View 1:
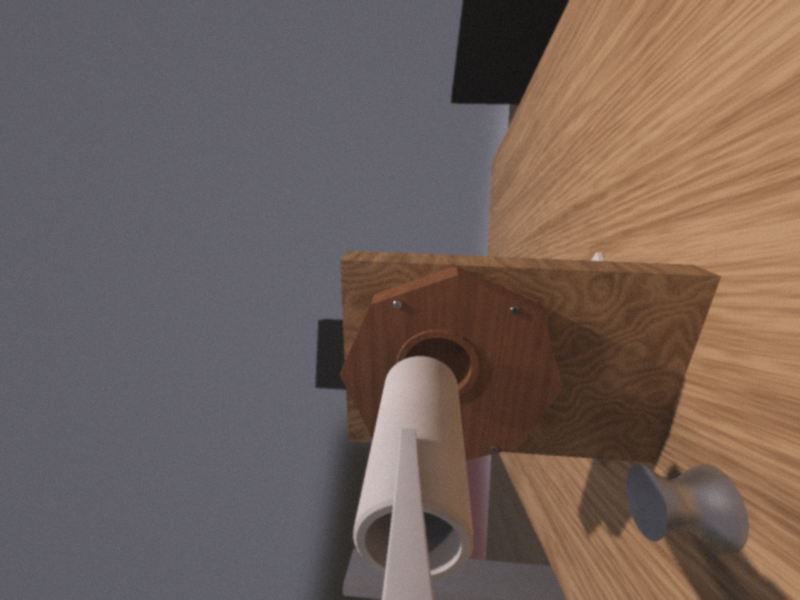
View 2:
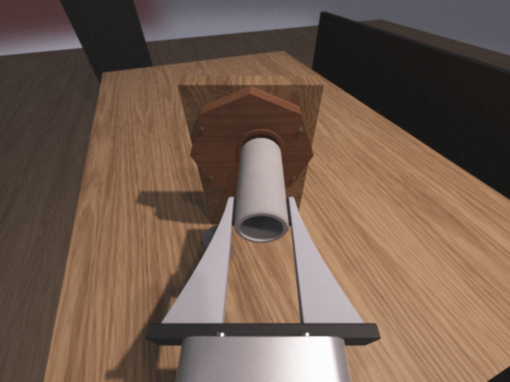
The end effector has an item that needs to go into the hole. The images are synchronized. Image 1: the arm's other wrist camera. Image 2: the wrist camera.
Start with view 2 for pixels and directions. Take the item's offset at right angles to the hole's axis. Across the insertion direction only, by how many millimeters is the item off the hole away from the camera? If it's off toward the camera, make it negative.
-7.7 mm
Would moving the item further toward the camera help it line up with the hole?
No
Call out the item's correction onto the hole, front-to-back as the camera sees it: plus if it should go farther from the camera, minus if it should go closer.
+7.7 mm
